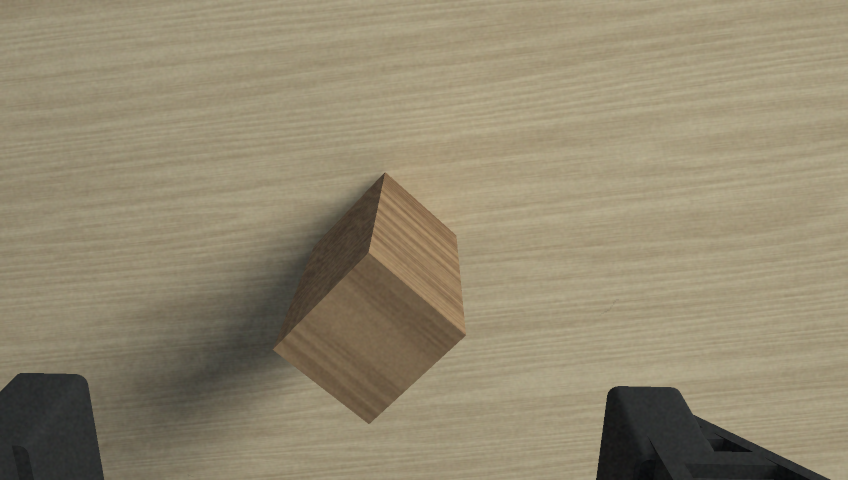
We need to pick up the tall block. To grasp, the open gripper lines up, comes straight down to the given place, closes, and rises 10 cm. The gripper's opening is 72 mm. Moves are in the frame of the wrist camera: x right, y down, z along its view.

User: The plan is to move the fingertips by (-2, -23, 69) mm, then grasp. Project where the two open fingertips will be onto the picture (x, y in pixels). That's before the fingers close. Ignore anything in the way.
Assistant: (218, 257) and (520, 263)

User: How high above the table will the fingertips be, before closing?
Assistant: 43 mm

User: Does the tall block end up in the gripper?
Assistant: No

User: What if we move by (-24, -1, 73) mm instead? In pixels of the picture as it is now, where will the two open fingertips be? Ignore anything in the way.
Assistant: (130, 350) and (427, 357)

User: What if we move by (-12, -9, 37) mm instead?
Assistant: (122, 335) and (494, 343)

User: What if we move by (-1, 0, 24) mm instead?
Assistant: (150, 399) and (560, 408)

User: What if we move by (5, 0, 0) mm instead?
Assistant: (132, 432) and (634, 443)
